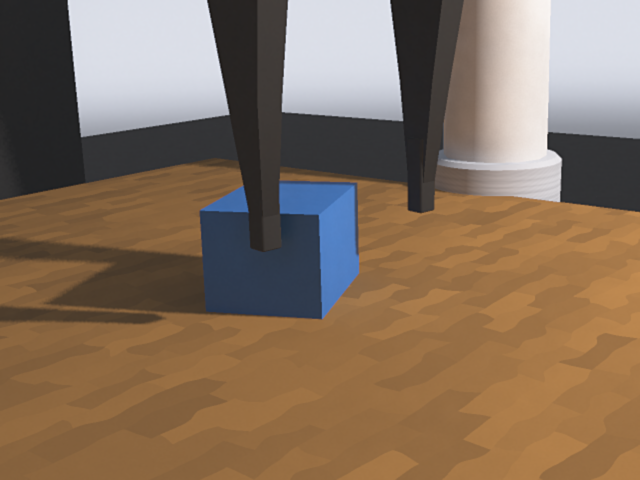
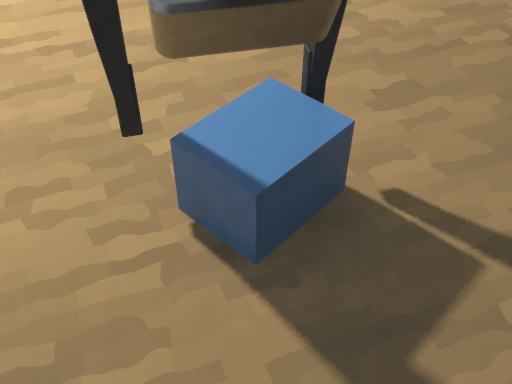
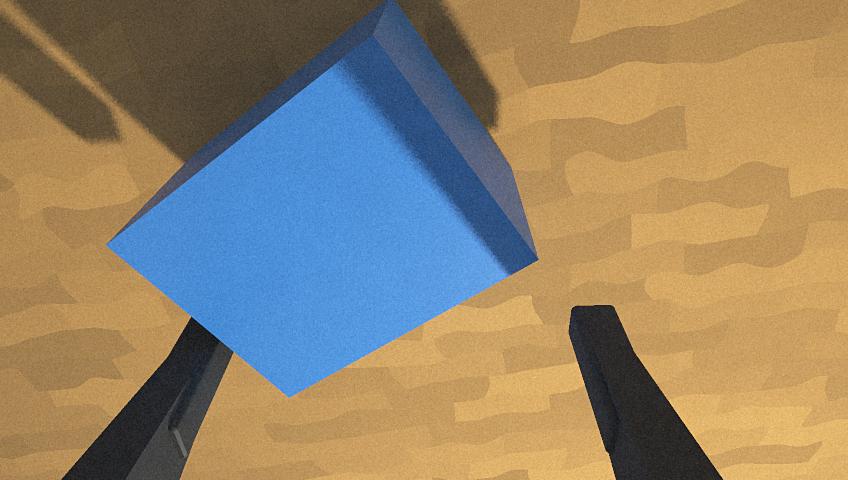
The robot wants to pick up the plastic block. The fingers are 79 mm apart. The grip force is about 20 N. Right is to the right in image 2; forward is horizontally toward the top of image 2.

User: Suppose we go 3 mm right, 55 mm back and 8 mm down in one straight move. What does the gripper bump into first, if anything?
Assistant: The plastic block
